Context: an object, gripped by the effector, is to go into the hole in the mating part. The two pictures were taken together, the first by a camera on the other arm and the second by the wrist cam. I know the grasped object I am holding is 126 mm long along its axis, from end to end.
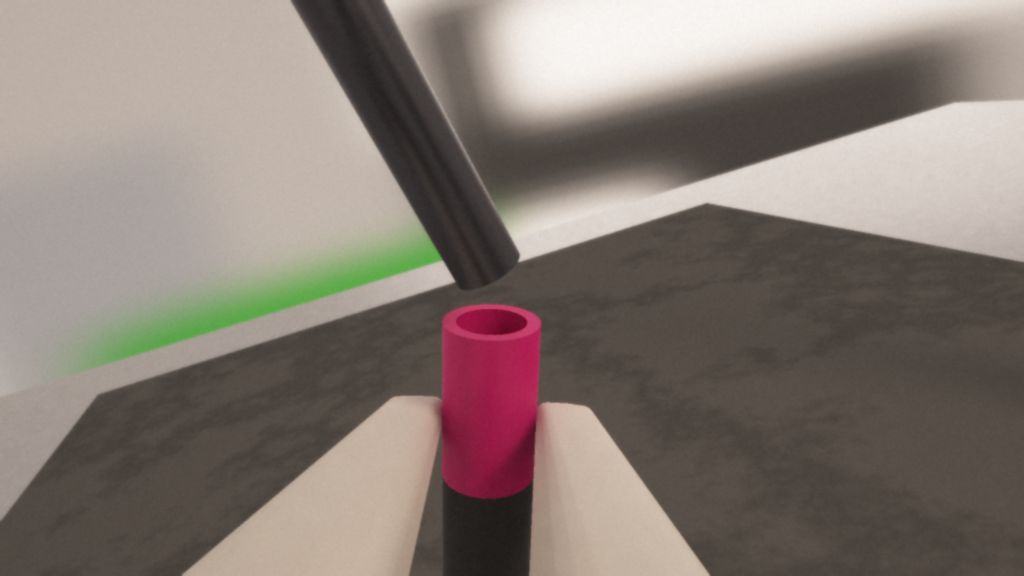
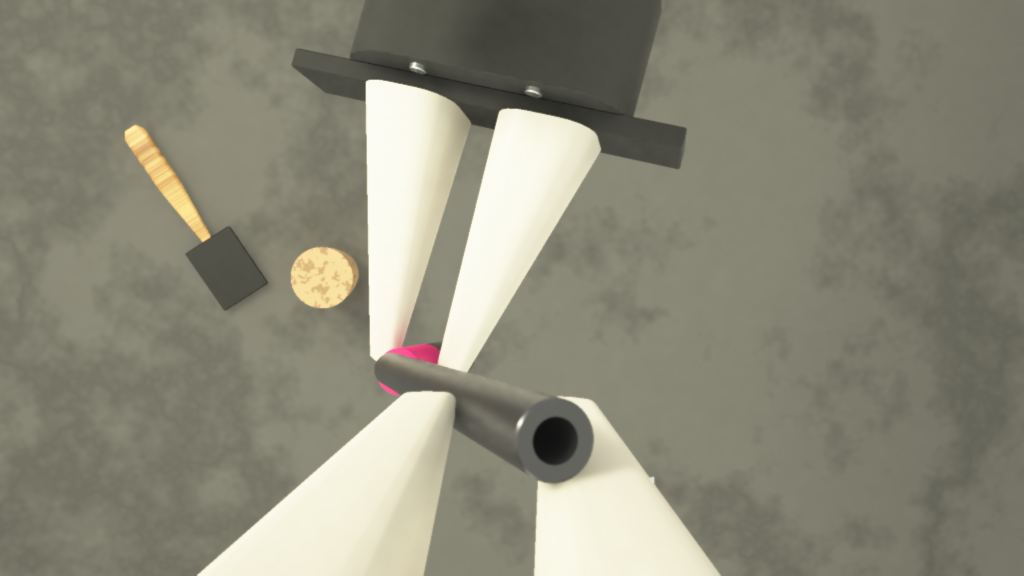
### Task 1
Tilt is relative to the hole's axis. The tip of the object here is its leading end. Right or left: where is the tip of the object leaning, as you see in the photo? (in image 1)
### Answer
right
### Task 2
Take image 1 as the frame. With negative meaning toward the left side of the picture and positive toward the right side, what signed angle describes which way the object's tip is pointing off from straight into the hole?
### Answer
+28°
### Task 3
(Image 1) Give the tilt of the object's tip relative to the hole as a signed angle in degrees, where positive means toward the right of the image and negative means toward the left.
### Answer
+28°
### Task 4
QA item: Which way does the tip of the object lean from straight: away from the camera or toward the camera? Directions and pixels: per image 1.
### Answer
The tip leans 7° away from the camera.
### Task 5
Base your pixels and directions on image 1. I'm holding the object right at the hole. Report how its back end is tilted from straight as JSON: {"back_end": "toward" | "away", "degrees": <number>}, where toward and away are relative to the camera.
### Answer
{"back_end": "toward", "degrees": 7}
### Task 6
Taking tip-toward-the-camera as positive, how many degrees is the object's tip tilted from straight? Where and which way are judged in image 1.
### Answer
-7 degrees
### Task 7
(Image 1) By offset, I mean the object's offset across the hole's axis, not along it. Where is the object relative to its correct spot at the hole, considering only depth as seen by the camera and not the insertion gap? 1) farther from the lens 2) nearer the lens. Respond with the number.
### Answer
2
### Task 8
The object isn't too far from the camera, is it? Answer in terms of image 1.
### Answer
No, it isn't.
